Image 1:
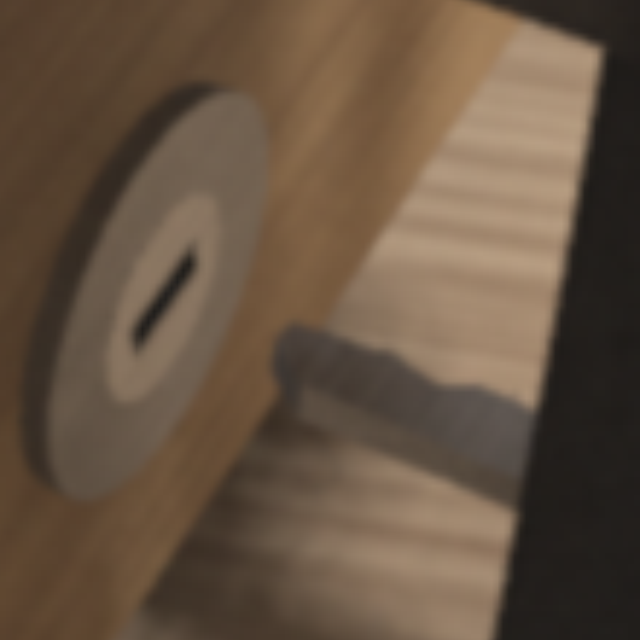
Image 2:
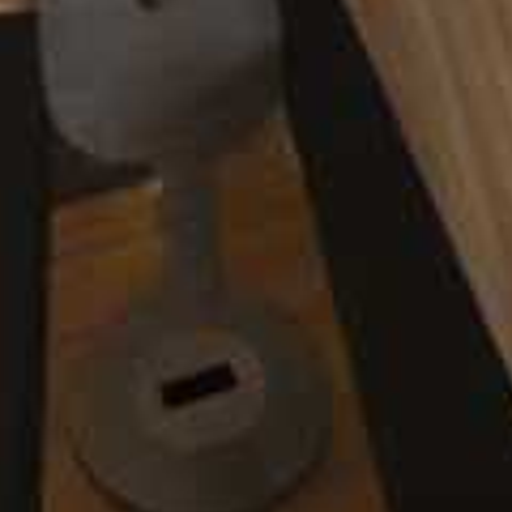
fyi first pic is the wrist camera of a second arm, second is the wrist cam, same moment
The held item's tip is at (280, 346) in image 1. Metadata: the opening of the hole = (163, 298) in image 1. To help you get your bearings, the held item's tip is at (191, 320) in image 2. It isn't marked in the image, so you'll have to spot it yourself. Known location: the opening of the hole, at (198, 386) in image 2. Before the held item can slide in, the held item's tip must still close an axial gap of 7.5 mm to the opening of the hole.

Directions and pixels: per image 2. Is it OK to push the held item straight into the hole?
No. Turn the held item 13.6° counterclockwise, as seen from its back end. Then slide it straight in.
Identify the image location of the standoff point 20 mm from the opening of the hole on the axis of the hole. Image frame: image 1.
(482, 433)
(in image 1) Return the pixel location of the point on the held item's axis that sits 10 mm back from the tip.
(441, 415)
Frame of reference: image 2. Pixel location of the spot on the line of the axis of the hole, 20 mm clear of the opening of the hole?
(178, 203)
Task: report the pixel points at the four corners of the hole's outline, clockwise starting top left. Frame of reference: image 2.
(157, 385), (229, 361), (240, 387), (166, 412)
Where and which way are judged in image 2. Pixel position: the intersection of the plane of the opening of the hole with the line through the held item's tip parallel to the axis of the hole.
(198, 386)
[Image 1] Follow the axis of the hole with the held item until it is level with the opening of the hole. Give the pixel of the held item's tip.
(163, 297)
